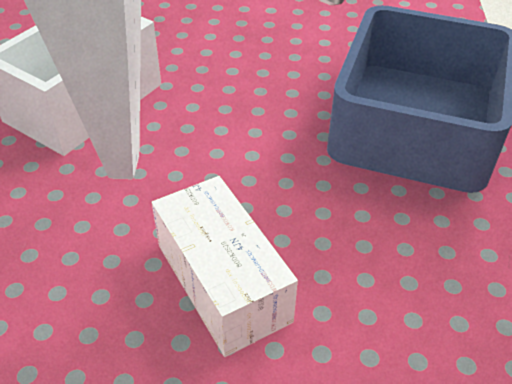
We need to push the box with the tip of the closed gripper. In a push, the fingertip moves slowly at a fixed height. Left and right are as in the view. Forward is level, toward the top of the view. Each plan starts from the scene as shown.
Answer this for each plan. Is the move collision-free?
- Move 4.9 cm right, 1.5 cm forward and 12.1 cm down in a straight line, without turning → No.
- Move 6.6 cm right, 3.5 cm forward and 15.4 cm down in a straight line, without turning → No.
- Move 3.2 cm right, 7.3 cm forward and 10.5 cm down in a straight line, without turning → No.
